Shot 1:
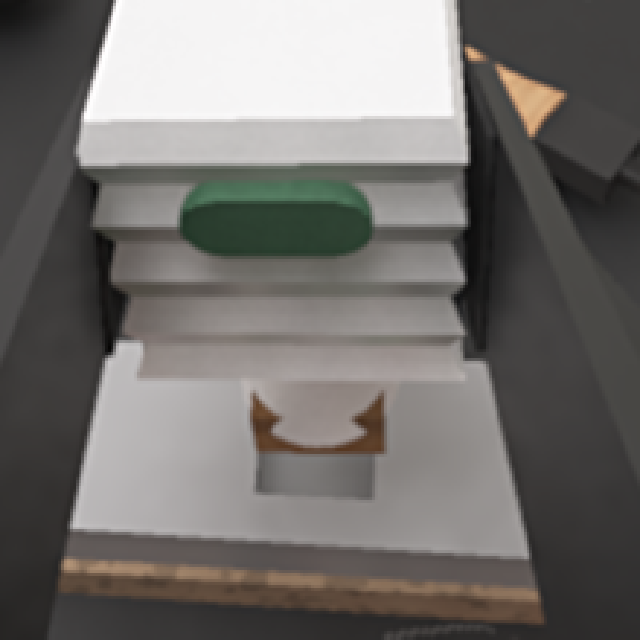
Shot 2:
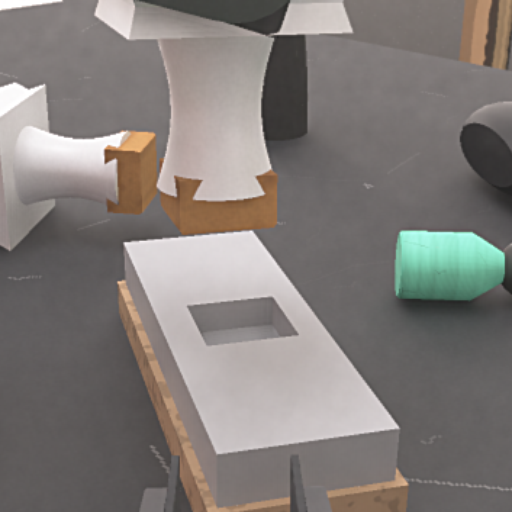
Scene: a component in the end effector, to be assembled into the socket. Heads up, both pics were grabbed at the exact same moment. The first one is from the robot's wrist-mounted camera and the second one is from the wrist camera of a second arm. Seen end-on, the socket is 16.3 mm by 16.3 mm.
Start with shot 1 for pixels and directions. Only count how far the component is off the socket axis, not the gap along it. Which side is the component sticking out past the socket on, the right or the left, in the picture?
right

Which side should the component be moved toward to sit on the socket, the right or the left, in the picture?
left

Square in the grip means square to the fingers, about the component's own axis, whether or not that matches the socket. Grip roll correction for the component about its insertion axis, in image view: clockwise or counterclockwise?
counterclockwise

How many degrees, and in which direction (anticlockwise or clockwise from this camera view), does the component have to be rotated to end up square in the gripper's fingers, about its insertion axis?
4°, anticlockwise

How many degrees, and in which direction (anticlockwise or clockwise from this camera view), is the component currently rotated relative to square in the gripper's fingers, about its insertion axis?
4°, clockwise

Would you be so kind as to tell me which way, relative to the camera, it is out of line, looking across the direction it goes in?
Toward the camera

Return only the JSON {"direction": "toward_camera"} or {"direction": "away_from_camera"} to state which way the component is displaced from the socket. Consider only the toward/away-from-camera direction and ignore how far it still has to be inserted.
{"direction": "toward_camera"}

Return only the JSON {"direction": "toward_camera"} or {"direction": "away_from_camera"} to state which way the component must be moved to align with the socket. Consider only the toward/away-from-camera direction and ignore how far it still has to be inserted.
{"direction": "away_from_camera"}

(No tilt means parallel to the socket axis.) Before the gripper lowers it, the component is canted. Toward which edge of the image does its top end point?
Left
